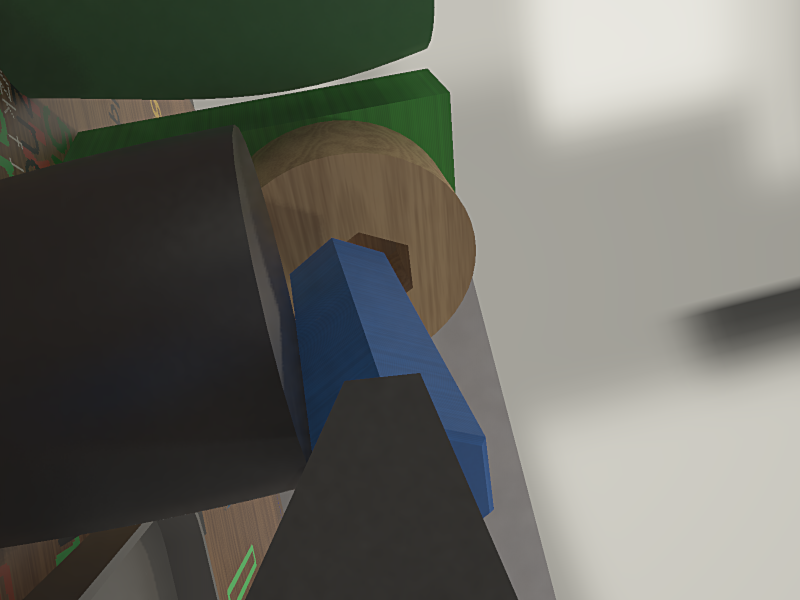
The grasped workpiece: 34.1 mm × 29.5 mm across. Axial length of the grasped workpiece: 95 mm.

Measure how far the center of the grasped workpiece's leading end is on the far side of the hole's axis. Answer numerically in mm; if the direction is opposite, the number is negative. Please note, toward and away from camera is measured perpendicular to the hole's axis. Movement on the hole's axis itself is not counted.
-15.8
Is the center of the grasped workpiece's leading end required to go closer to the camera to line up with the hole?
no
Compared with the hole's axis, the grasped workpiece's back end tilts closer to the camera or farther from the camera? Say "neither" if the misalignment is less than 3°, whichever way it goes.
closer
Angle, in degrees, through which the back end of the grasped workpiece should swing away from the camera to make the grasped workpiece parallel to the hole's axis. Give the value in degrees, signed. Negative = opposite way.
+12
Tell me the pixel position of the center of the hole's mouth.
(366, 277)
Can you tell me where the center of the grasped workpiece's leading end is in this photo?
(342, 286)
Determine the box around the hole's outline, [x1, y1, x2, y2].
[317, 233, 412, 316]
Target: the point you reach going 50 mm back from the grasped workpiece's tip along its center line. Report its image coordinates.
(368, 368)
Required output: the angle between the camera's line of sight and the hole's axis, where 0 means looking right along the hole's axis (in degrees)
36°
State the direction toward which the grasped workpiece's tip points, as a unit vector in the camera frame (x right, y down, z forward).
[-0.22, -0.40, 0.89]
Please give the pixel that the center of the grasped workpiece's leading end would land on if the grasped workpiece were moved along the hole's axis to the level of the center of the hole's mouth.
(331, 248)
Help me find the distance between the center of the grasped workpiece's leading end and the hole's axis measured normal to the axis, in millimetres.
18.0 mm
